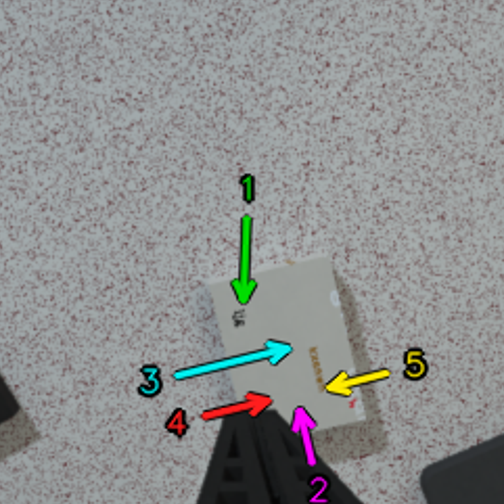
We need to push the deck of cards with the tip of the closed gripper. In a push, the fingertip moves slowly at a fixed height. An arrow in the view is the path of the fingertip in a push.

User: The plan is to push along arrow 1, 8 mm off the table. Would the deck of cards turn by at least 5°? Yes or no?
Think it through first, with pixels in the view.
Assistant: The push goes from (246, 218) to (243, 299).
In the view, it goes mostly down.
The center of mass is at (285, 348).
The push's line passes left of the center of mass.
Pushing down, left of the center of mass, turns it counterclockwise.
Answer: Yes
